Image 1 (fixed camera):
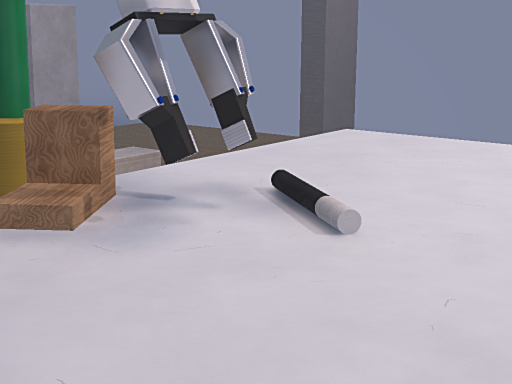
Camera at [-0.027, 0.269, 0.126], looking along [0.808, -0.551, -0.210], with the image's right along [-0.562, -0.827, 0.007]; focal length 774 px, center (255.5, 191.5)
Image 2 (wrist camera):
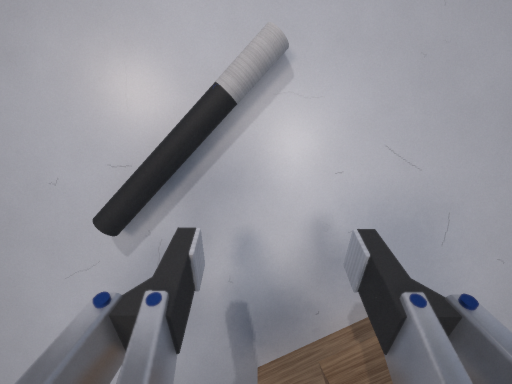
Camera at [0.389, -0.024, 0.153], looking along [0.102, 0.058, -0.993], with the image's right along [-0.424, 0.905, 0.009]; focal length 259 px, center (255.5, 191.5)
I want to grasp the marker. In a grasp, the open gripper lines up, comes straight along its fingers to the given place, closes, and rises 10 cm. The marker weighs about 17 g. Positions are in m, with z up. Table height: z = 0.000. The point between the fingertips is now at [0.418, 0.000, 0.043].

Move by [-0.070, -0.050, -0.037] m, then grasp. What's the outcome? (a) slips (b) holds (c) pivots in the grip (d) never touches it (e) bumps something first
b
